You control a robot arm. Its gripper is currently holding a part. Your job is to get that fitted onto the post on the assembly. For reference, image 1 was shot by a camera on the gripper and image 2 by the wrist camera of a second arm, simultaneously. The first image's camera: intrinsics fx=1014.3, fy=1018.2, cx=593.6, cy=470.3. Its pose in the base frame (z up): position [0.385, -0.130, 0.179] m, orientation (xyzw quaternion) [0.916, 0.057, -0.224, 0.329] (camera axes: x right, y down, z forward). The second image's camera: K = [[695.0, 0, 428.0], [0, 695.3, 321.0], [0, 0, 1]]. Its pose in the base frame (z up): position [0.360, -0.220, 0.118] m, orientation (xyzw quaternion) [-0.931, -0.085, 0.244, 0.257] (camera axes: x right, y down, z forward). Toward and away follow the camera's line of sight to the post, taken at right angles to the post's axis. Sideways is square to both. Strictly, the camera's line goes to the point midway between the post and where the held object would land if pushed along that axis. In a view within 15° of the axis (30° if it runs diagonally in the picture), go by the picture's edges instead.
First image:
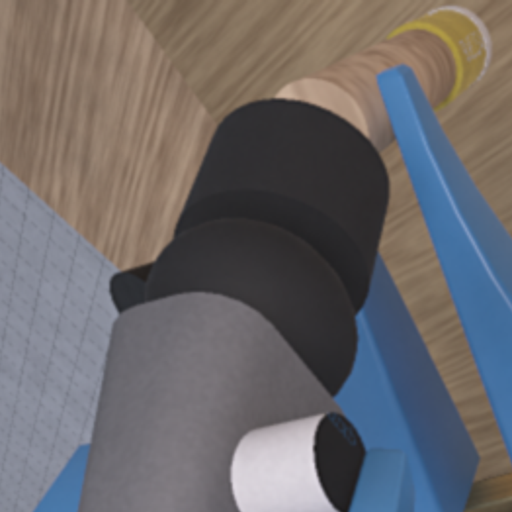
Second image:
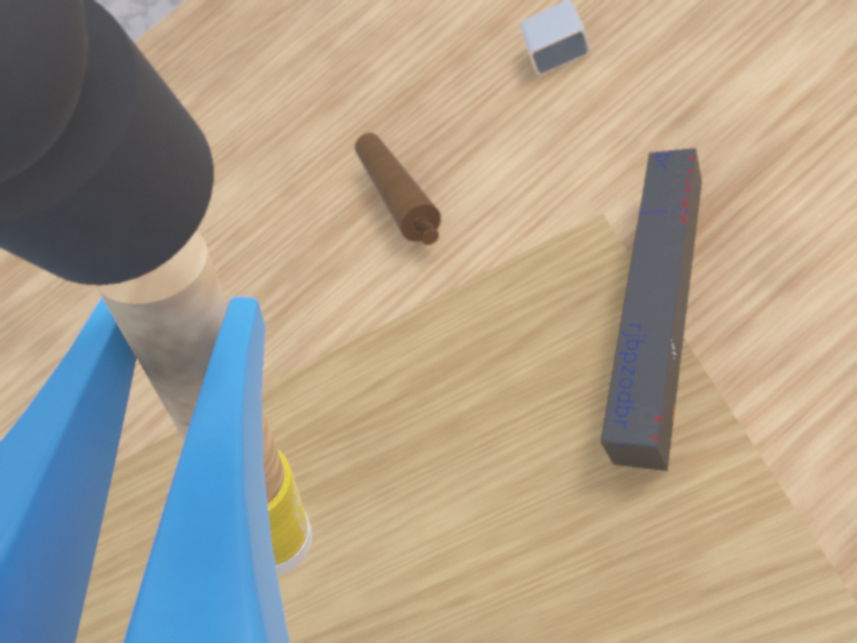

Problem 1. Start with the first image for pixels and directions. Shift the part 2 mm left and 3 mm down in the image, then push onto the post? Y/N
No. That move goes the wrong way. Swing the part's rear end 2° left and 24° up in the image, pivoting on its leading end. Move the part 2 mm left and 3 mm up in the image. Then push it straight on.
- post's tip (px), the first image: [317, 133]
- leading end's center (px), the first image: [301, 175]
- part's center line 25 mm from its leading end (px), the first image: [260, 308]
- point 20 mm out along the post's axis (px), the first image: [269, 163]
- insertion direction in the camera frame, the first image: [0.07, -0.48, 0.87]
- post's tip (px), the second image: [149, 260]
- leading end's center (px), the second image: [113, 186]
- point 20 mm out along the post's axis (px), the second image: [93, 136]
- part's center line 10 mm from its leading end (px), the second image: [60, 142]
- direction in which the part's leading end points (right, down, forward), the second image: [0.08, 0.24, 0.97]
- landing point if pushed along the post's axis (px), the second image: [155, 278]
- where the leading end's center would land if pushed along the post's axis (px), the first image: [336, 151]

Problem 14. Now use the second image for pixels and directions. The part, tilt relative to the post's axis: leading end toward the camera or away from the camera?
away

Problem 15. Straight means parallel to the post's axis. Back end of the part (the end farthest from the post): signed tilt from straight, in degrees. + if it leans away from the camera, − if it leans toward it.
-18°

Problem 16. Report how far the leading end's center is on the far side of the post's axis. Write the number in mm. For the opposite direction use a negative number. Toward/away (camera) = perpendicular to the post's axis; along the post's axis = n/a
-3

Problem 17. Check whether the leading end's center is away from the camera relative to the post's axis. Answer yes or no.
no
